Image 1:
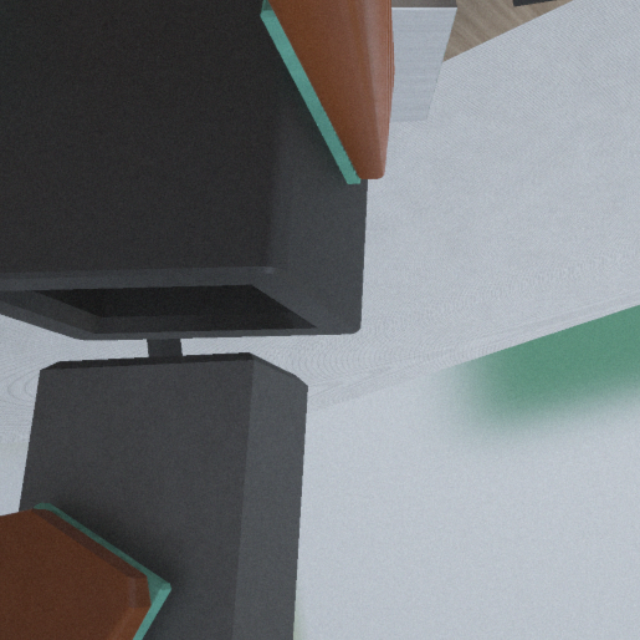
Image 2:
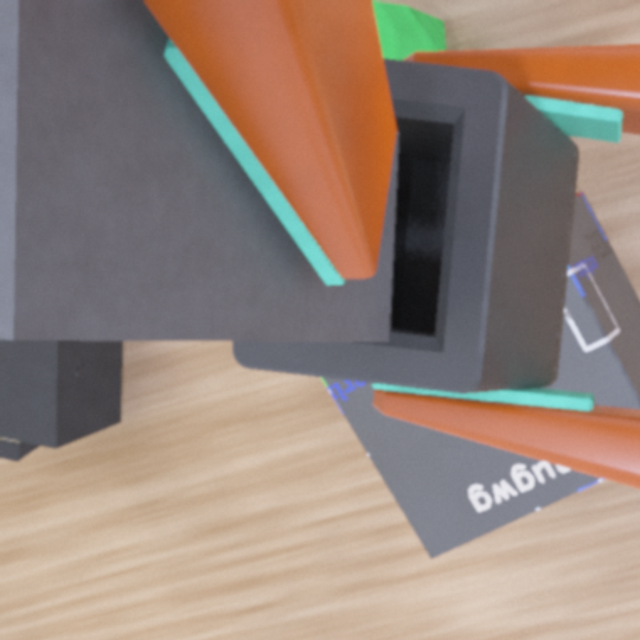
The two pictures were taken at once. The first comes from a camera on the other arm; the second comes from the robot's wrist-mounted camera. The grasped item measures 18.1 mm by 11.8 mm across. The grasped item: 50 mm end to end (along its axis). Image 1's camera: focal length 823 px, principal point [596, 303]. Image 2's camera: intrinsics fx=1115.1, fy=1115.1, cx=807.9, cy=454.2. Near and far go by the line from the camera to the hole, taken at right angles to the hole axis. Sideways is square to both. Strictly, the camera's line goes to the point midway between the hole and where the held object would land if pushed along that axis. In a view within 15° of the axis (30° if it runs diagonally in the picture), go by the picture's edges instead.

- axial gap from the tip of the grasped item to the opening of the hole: 5.1 mm
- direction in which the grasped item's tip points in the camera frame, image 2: [-0.02, -0.10, 0.99]
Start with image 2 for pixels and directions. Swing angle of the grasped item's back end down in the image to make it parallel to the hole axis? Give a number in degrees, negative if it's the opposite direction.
-1
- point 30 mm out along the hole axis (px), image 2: [180, 161]
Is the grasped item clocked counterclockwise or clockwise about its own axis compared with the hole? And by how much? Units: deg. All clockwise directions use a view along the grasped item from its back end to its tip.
2 deg counterclockwise
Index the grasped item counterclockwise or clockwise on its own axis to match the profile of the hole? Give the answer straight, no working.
clockwise
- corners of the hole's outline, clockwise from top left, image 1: [2, 295], [241, 289], [300, 325], [99, 330]
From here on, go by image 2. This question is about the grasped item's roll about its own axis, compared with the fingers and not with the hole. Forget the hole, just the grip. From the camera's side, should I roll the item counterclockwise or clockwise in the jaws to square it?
counterclockwise
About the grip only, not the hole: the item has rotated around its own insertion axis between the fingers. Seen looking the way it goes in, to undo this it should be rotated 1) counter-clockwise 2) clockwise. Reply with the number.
1
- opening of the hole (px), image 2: [366, 220]
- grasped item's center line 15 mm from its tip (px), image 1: [167, 541]
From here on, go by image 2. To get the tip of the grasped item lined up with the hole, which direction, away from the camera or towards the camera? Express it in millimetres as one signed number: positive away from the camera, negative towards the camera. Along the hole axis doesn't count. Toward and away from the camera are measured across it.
-0.8
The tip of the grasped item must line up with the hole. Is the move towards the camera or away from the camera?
towards
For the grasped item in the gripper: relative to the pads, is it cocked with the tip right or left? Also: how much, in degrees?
0 deg
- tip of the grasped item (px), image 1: [184, 368]
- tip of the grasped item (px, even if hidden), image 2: [329, 232]
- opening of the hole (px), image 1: [164, 311]
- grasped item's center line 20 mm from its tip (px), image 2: [213, 204]
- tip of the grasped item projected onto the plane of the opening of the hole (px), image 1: [190, 314]
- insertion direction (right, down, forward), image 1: [-0.02, -0.97, 0.25]
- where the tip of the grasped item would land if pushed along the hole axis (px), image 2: [353, 239]
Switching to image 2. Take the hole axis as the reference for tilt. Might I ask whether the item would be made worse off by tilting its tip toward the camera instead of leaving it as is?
No
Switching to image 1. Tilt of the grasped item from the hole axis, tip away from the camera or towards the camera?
away
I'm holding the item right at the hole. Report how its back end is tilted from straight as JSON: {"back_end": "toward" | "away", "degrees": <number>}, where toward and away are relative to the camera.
{"back_end": "toward", "degrees": 2}
